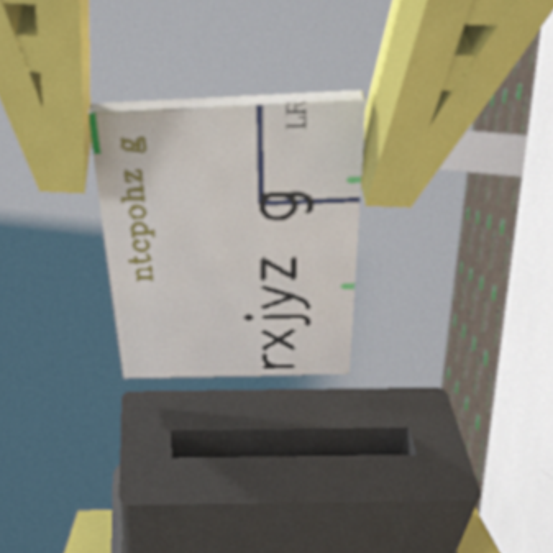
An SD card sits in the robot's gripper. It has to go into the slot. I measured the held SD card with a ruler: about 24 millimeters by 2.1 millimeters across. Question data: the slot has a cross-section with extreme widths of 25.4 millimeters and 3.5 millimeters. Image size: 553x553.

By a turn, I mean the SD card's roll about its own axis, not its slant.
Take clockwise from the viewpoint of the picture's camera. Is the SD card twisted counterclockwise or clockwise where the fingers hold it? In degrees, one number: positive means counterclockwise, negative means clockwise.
-2
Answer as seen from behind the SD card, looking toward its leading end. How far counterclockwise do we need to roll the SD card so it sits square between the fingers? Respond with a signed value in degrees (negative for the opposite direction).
2
